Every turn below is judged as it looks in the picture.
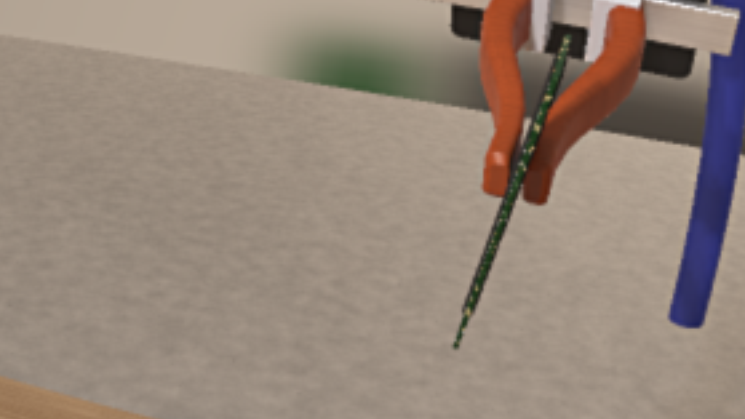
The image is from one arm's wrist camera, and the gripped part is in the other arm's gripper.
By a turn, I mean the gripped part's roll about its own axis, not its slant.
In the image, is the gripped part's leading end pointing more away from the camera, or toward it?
toward

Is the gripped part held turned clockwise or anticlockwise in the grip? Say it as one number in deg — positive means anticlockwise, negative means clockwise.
-11

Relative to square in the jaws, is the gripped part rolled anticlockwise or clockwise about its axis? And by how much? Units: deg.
11 deg clockwise
